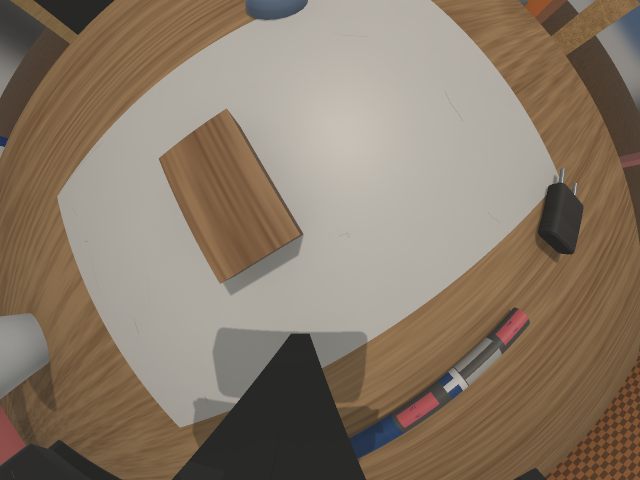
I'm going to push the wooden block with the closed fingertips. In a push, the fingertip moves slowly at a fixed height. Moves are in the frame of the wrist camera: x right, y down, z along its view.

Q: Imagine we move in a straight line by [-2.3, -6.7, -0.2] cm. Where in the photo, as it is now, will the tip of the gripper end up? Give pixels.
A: [249, 200]

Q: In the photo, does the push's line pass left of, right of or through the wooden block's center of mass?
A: Right of it

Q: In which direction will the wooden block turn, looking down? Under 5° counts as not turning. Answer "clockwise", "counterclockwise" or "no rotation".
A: counterclockwise

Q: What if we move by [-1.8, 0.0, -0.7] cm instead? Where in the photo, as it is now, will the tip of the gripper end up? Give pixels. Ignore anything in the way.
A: [260, 344]

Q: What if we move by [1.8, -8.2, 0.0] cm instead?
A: [339, 167]

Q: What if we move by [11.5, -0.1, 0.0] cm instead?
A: [502, 322]

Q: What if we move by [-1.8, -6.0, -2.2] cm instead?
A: [249, 208]

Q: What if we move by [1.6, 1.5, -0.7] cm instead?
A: [335, 375]

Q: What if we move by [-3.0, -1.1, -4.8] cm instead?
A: [193, 360]
